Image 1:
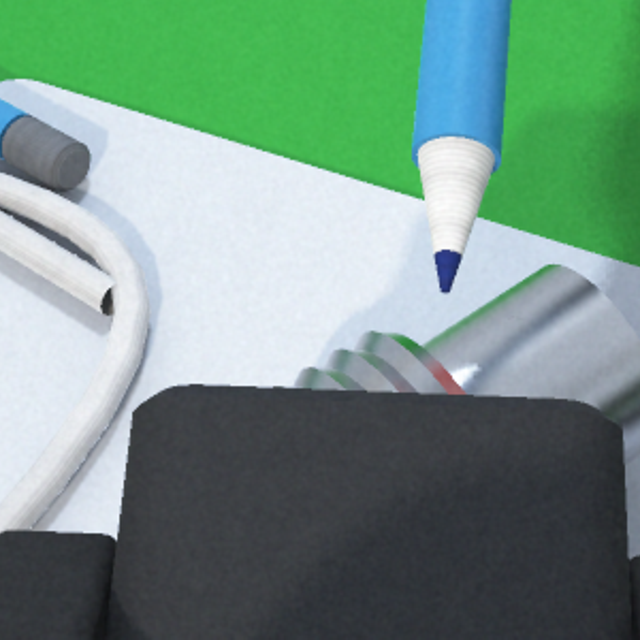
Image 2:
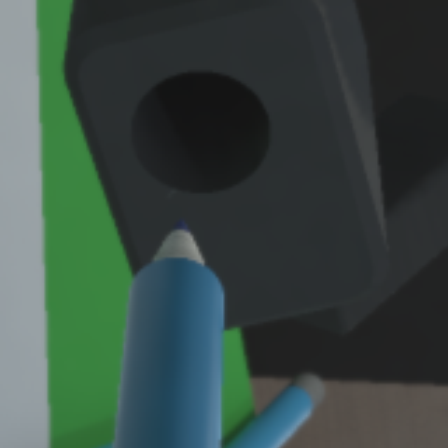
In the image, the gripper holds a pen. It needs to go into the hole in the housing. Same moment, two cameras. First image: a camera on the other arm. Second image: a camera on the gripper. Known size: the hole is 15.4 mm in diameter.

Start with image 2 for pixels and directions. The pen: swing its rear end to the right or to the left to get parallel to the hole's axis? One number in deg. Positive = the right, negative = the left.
1
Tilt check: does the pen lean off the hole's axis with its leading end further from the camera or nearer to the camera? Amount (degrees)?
3° further
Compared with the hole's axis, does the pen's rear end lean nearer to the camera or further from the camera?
nearer
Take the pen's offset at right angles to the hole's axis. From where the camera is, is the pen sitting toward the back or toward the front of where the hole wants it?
back
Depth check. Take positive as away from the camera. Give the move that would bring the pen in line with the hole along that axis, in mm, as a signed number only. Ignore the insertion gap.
-0.7
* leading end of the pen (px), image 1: x=445, y=291
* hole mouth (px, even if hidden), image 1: x=444, y=459
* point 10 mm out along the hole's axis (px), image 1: x=446, y=358
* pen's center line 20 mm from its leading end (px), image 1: x=459, y=119
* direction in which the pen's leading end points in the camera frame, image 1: [-0.10, 0.84, -0.54]
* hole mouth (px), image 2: x=200, y=133
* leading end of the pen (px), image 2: x=180, y=224
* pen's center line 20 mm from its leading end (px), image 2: x=174, y=323
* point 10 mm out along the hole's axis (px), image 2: x=199, y=179
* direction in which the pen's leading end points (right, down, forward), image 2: [0.07, -0.48, 0.87]
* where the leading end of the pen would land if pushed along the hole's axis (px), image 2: x=184, y=137
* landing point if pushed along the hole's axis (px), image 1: x=442, y=466
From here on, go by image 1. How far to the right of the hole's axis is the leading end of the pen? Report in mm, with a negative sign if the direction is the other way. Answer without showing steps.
-0.2
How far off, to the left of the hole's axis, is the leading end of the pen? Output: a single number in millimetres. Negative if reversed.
0.2
